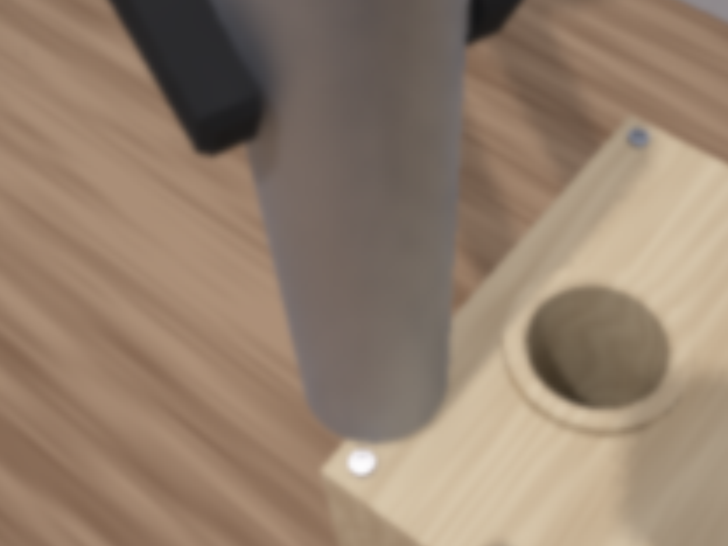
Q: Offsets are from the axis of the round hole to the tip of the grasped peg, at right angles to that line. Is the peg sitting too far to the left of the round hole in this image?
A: Yes
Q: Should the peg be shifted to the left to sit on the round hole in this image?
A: No
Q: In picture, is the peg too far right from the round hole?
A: No
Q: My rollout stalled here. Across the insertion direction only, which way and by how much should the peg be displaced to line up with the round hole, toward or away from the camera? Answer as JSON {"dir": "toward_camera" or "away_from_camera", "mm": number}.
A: {"dir": "away_from_camera", "mm": 14.5}
